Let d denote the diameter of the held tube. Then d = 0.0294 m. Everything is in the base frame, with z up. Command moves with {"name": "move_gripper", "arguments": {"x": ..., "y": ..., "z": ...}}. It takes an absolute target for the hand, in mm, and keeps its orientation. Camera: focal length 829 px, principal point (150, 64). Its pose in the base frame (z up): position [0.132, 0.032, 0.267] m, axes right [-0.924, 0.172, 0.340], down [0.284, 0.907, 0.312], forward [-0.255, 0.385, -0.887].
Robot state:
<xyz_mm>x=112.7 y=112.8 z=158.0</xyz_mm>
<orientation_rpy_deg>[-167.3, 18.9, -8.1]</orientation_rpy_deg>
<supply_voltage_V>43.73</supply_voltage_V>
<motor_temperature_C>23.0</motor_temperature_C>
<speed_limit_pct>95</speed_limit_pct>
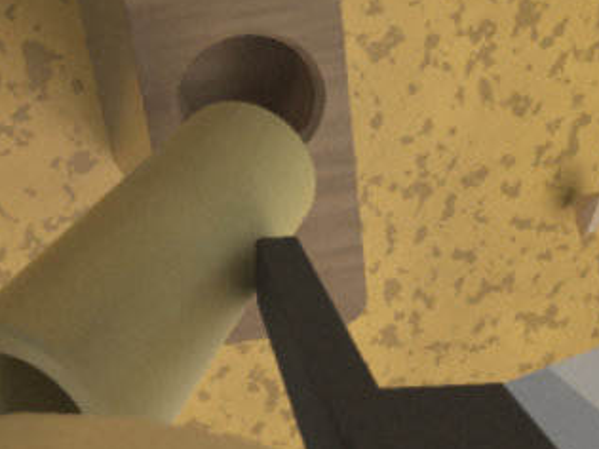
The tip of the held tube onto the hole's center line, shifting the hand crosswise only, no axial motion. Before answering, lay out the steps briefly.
Now at x=112.7 y=112.8 z=158.0
Move by x=-3.7 y=-5.2 z=1.3
x: 112.7 - 3.7 = 109.0
y: 112.8 - 5.2 = 107.6
z: 158.0 + 1.3 = 159.3
Answer: {"name": "move_gripper", "arguments": {"x": 109.0, "y": 107.6, "z": 159.3}}
